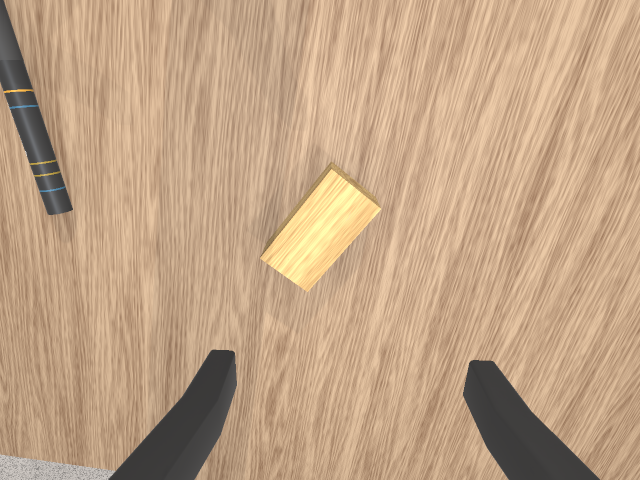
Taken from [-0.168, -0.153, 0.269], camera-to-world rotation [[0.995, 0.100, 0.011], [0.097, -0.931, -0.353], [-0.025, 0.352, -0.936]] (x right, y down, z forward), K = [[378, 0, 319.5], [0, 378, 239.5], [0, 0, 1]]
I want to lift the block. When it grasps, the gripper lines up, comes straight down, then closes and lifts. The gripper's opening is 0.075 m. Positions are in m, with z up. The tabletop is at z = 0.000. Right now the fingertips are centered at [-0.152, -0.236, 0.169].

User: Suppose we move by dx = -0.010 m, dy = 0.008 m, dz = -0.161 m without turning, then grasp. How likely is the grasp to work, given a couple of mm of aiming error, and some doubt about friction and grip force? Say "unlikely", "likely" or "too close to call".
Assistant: likely

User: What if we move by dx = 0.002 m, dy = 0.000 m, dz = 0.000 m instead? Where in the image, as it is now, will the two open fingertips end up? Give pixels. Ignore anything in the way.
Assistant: [241, 370] and [471, 379]

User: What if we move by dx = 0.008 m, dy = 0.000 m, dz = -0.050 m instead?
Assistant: [279, 296] and [445, 302]

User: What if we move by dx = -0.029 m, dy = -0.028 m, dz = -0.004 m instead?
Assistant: [156, 416] and [363, 425]

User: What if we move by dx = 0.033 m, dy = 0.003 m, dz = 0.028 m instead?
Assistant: [341, 445] and [635, 458]

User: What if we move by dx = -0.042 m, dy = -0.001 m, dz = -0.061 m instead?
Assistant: [177, 277] and [334, 282]

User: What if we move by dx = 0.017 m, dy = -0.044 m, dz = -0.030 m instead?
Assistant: [287, 407] and [456, 414]

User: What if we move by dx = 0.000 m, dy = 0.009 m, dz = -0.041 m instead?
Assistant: [259, 286] and [438, 293]

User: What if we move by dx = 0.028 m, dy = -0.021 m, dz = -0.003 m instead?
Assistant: [314, 418] and [525, 427]
